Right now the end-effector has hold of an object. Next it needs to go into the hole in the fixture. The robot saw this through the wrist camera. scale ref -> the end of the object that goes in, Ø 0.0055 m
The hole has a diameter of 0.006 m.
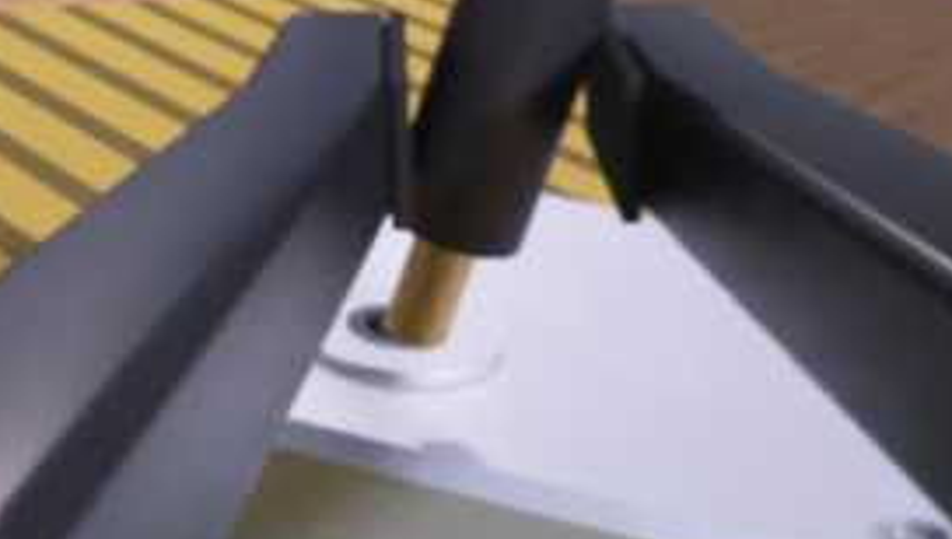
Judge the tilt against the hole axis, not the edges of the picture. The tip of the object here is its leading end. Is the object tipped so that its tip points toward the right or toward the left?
Its tip points toward the left.

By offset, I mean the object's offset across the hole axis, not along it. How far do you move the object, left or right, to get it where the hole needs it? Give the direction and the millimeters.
1.5 mm left

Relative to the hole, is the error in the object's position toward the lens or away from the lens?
Toward the lens

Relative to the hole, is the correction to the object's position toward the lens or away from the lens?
Away from the lens

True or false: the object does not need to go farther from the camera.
False
